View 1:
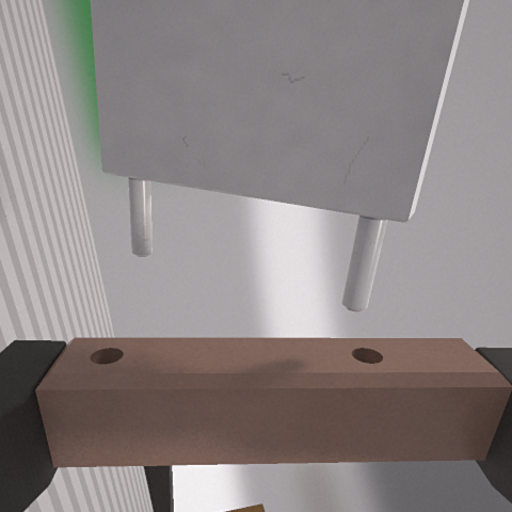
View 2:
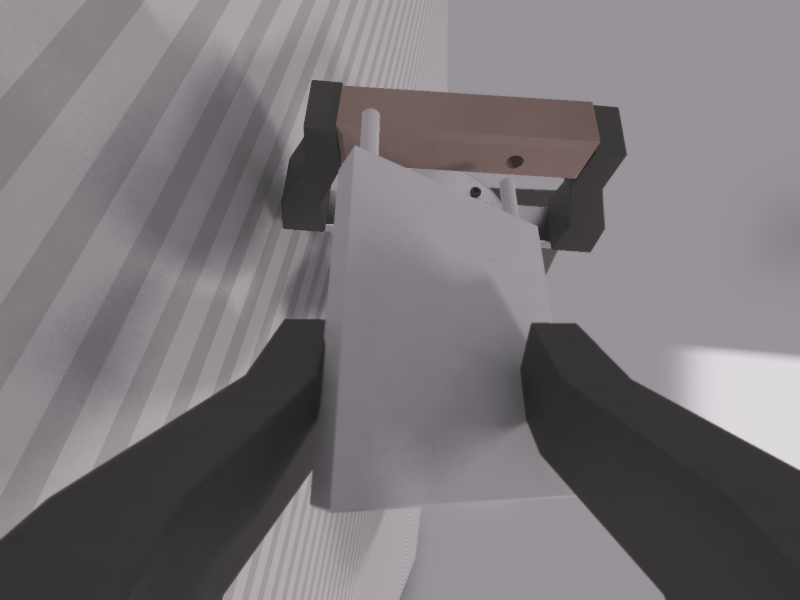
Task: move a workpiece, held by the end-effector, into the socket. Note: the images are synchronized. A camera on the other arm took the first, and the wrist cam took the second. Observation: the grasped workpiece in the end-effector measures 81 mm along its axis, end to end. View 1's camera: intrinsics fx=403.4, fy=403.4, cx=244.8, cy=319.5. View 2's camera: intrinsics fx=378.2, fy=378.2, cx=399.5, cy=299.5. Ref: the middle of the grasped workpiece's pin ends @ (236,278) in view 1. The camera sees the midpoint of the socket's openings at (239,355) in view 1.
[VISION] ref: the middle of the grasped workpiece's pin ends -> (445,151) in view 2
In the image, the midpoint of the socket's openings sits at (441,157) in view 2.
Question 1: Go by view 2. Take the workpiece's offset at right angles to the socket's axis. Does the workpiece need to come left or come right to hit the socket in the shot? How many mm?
Left, 1.1 mm

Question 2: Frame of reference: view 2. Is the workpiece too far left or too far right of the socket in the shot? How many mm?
Right, 1.1 mm

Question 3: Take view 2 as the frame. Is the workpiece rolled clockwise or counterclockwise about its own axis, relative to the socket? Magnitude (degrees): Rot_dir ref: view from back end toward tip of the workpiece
clockwise, 30°

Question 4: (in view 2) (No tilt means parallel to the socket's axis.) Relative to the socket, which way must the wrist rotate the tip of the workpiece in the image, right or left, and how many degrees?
Right, 3 degrees

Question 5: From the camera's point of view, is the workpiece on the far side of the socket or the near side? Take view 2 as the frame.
The near side

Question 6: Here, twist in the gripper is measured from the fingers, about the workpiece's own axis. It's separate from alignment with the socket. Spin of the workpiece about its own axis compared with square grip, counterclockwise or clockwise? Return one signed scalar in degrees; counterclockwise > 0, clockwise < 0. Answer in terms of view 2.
-30
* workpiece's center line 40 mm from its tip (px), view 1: (256,11)
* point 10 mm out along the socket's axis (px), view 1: (241,300)
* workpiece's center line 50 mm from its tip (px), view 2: (455,335)
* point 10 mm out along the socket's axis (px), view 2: (441,184)
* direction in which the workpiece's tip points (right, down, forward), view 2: [0.01, -0.92, 0.39]
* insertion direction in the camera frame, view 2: [0.05, -0.92, 0.39]
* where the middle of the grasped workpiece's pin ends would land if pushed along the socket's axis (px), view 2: (446,124)
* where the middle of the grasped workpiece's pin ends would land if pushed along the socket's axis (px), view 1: (235,324)

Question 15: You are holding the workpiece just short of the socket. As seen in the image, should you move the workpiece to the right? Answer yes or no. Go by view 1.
Yes

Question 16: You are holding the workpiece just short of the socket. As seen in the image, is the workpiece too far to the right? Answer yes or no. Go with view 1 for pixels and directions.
No
